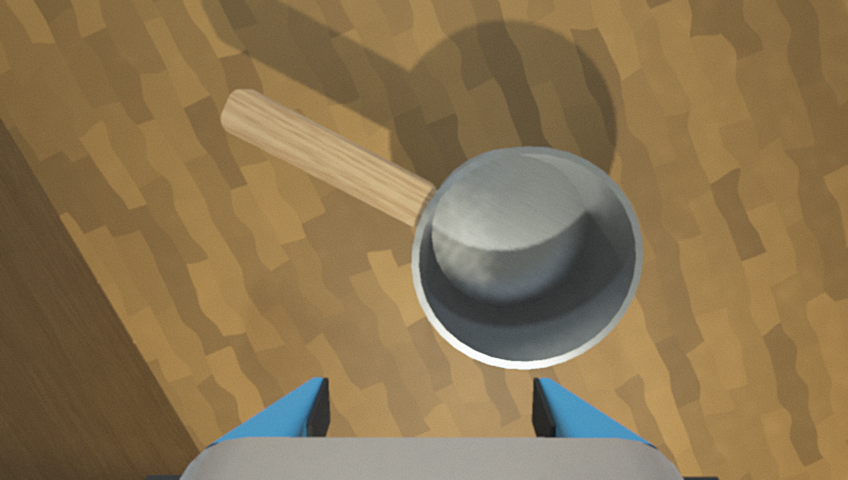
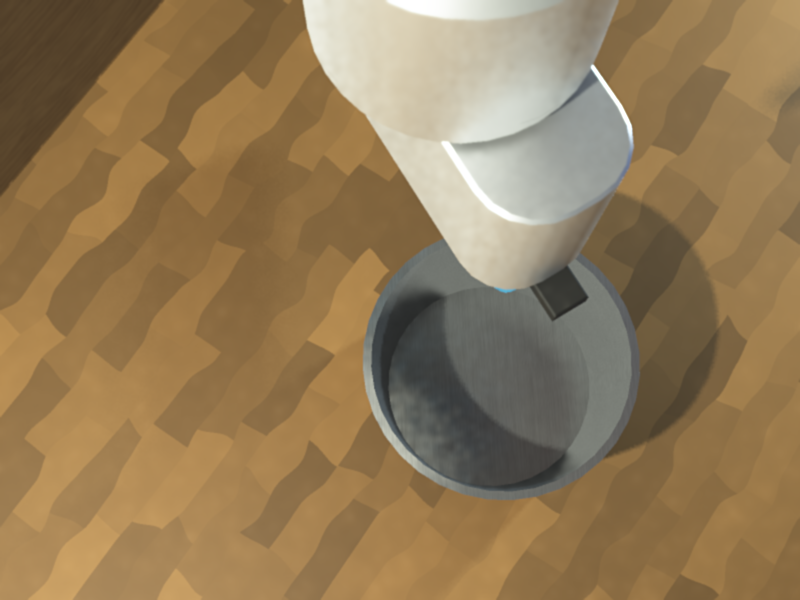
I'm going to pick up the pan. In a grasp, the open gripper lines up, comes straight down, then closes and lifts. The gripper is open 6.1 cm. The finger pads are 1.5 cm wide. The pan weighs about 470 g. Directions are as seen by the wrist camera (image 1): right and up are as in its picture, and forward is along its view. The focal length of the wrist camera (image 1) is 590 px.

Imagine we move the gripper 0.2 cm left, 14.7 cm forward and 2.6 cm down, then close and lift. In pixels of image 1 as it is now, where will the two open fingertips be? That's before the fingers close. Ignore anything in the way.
(368, 374) and (478, 375)

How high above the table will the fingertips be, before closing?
5.5 cm

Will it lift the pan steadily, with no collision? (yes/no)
no
